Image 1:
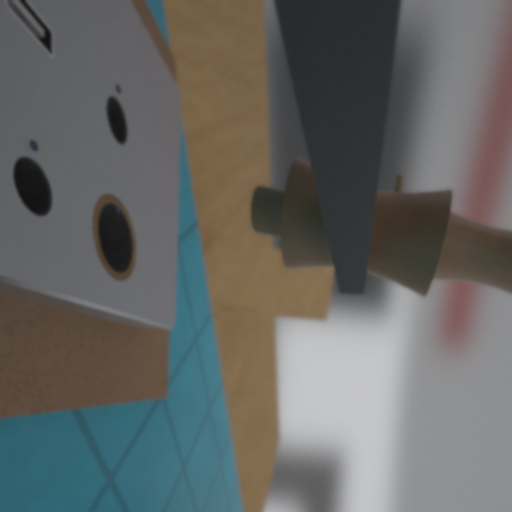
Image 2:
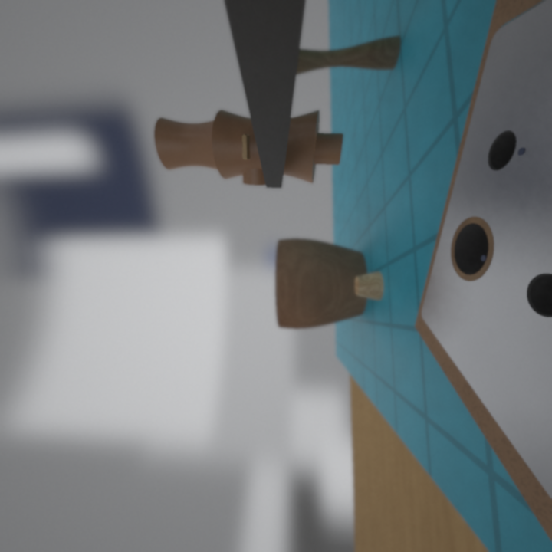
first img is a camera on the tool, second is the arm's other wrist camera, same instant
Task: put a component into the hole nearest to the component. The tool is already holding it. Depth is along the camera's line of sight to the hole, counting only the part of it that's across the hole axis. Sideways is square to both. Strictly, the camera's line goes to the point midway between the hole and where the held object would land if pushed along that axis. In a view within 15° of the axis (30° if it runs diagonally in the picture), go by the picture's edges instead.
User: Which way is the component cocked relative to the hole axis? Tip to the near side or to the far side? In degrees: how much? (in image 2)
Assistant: 6 deg to the near side
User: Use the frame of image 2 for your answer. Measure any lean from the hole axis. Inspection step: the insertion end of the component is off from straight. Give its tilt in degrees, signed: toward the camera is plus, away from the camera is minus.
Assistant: 6°
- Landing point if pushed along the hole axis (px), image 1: (23, 182)
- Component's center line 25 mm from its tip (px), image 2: (267, 147)
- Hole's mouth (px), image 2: (501, 151)
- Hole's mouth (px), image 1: (34, 187)
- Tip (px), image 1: (257, 209)
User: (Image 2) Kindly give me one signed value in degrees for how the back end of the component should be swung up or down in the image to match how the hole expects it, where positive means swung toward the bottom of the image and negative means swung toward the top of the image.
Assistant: +4°
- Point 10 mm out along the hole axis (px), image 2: (466, 152)
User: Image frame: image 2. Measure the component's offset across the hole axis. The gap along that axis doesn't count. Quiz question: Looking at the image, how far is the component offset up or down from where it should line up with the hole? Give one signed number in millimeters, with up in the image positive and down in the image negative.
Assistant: +2.8 mm
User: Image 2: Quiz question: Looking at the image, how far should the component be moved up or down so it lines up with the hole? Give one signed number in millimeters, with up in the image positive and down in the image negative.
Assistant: -2.8 mm
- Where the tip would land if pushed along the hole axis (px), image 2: (503, 140)
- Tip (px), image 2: (341, 149)
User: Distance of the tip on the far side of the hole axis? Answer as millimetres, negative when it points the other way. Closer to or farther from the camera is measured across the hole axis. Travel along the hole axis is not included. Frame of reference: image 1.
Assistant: -2.7
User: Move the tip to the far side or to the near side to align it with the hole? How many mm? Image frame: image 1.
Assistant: 2.7 mm to the far side
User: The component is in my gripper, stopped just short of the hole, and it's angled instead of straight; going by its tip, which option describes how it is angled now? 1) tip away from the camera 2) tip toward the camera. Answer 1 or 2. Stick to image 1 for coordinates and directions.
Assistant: 1
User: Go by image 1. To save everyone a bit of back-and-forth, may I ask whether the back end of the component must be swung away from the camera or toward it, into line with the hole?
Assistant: Away
